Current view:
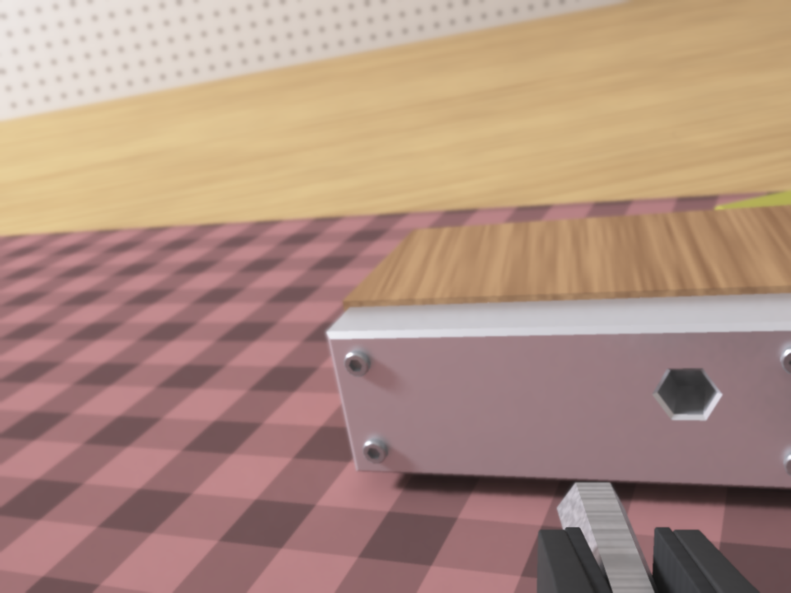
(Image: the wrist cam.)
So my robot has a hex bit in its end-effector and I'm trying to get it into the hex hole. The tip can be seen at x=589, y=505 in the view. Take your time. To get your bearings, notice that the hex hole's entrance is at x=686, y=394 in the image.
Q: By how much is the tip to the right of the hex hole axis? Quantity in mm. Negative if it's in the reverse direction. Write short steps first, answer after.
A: Tip at x=589, y=505, hex hole at x=686, y=394
Gap along the axis ≈ 32.2 mm
Pushed straight in, it lands at x=619, y=388
Its miss has a component of 66.7 px to the left
Scale that way ≈ 6.64 px/mm
Offset = 66.7 / 6.64 = 10.0 mm
Answer: -10.0
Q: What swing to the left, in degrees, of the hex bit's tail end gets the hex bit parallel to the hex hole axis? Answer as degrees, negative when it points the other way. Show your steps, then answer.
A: Tip at x=589, y=505
10 mm back along its center line: x=606, y=553
If it were straight, that would be at x=577, y=553
The difference has a component of 28.6 px to the right
At about 8.72 px/mm, that's 28.6 / 8.72 = 3.3 mm
Its tail end leans asin(3.3 / 10) = 19° that way, so its tip points to the left
Answer: +19
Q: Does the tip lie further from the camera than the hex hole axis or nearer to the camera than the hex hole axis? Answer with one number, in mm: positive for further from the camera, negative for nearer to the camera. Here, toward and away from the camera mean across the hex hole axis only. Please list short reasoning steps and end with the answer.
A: Tip at x=589, y=505, hex hole at x=686, y=394
Gap along the axis ≈ 32.2 mm
Pushed straight in, it lands at x=619, y=388
Its miss has a component of 7.8 px further from the camera
Scale that way ≈ 5.6 px/mm
Offset = 7.8 / 5.6 = 1.4 mm
Answer: +1.4
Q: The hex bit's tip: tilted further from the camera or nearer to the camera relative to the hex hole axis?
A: further
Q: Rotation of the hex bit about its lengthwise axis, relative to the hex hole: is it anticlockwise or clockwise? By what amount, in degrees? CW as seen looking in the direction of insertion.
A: clockwise, 10°
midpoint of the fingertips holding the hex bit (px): x=614, y=582
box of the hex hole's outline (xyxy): [658, 372, 715, 416]
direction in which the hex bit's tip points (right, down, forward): [0.00, -0.35, 0.94]
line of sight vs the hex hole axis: 28°
